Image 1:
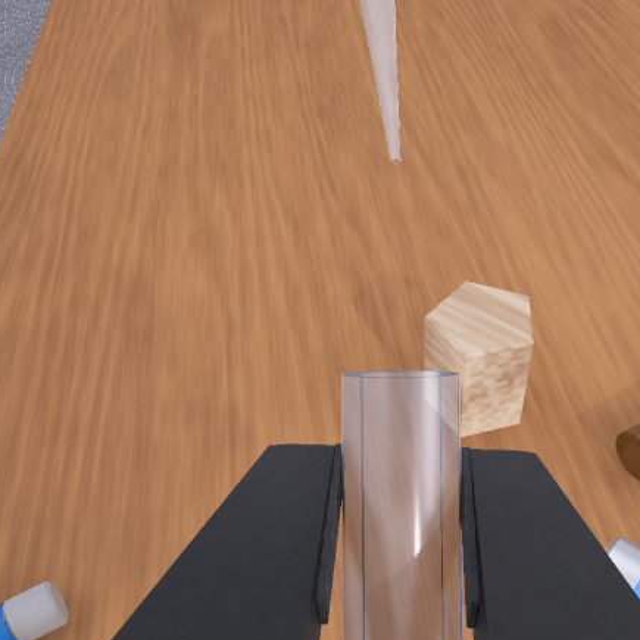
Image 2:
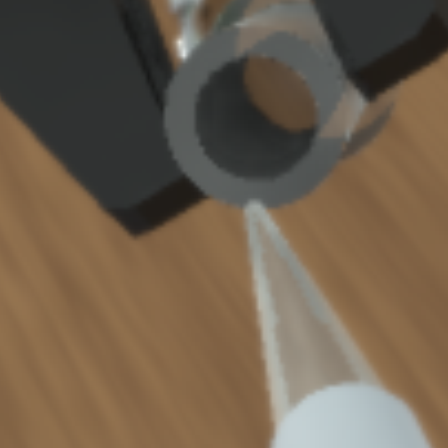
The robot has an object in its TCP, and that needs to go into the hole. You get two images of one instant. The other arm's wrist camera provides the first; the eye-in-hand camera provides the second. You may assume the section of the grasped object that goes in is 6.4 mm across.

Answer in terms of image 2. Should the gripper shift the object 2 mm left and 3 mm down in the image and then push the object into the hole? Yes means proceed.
No. That move goes the wrong way. Swing the object's rear end 12° left and 9° up in the image, pivoting on its leading end. Move the object 2 mm left and 3 mm up in the image. Then slide it straight in.

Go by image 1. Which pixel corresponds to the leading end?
(395, 161)

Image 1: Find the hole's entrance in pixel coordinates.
(400, 374)

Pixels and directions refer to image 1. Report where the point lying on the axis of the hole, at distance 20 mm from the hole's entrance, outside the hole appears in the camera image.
(398, 209)

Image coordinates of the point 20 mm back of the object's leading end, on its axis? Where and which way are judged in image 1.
(381, 33)

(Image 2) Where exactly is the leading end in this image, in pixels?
(254, 210)

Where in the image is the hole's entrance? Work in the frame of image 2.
(255, 118)

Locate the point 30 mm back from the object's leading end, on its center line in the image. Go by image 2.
(319, 380)

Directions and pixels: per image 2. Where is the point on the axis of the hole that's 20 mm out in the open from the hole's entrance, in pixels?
(228, 146)

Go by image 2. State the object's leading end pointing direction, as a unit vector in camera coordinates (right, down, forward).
[-0.19, -0.39, 0.90]

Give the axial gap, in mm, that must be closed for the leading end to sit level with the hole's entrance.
27 mm

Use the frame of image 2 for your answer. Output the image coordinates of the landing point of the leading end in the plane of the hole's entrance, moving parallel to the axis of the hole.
(288, 162)

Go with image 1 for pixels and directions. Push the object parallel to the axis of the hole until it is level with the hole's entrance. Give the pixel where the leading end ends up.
(397, 376)
